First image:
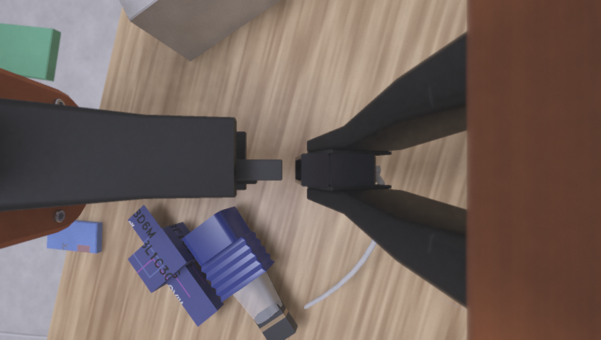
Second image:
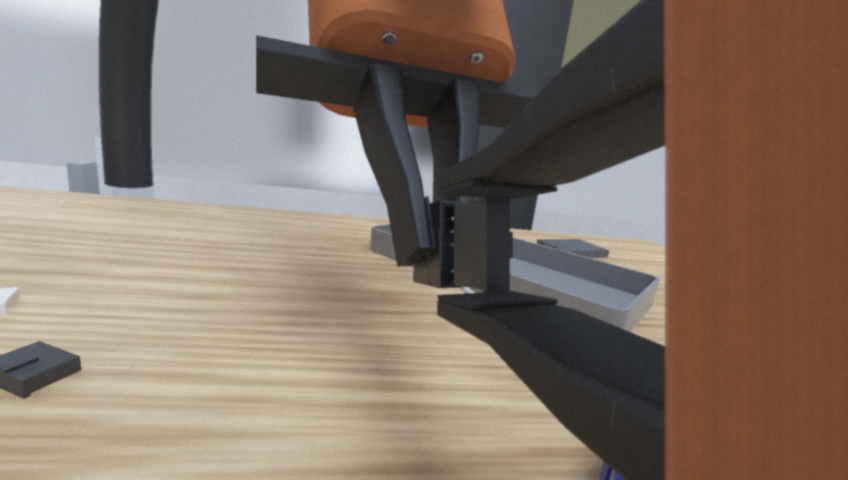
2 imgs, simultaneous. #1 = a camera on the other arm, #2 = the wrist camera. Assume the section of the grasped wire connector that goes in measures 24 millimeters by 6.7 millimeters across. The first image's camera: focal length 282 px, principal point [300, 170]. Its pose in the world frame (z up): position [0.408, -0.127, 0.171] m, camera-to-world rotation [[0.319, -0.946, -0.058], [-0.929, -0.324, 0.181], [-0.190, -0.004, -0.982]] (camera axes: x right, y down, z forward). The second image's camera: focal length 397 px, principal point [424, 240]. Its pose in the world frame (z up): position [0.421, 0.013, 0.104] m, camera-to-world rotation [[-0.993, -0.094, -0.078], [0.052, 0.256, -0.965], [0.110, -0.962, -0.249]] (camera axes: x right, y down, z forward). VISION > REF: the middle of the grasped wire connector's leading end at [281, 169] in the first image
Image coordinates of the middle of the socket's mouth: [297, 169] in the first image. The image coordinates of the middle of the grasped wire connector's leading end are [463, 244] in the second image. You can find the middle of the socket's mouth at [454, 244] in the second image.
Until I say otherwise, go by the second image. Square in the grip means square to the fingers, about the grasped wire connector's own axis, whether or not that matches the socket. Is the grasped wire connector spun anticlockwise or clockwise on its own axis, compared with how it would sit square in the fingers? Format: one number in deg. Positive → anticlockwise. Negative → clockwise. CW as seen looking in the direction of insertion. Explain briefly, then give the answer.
Across its leading end, its midline runs from [463, 284] to [463, 205]
Square in the fingers, that would run from [463, 284] to [463, 205]
So it's rolled about 0°
Final answer: 0
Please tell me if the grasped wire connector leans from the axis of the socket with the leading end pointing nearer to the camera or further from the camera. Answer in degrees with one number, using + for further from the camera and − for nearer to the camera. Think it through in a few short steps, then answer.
Leading end at [463, 244]
10 mm back along its center line: [480, 244]
If it were straight, that would be at [480, 244]
The difference has a component of 0.0 px nearer to the camera
At about 3.09 px/mm, that's 0.0 / 3.09 = 0.0 mm
Its rear end leans asin(0.0 / 10) = 0° that way
Final answer: 0
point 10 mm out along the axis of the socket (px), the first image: [269, 169]
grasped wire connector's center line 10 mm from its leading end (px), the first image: [252, 169]
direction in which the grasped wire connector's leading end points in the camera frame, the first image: [1.00, 0.00, 0.09]
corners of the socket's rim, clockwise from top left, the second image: [444, 205], [465, 206], [464, 283], [444, 284]
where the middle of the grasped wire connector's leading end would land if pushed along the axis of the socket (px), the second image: [454, 244]
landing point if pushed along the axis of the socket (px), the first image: [297, 169]
